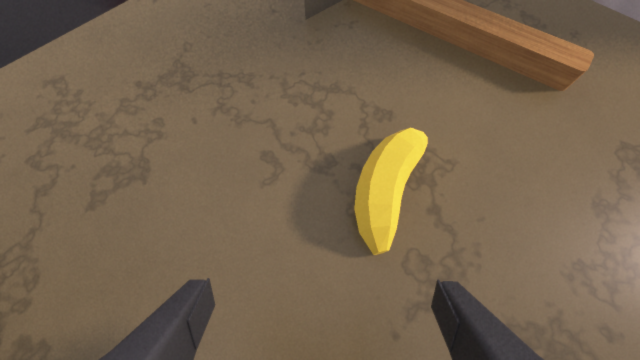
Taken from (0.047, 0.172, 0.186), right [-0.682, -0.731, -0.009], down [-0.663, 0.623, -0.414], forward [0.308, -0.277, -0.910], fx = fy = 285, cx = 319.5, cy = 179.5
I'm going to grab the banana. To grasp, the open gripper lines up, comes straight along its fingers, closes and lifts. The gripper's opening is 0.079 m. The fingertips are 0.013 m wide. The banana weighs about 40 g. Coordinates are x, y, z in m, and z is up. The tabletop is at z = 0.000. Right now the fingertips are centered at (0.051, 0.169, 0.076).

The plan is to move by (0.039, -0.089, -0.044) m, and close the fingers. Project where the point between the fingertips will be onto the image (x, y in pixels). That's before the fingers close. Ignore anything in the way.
(383, 144)

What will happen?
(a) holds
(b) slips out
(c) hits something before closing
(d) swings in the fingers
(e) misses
e

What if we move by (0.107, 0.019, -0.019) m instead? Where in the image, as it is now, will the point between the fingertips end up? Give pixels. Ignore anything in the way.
(154, 158)

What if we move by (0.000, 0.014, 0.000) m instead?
(294, 322)

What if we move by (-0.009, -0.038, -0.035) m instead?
(390, 254)

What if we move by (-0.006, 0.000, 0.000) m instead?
(334, 305)

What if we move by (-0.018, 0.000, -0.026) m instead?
(352, 329)

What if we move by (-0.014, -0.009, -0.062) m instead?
(352, 307)

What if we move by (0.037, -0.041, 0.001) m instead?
(332, 156)
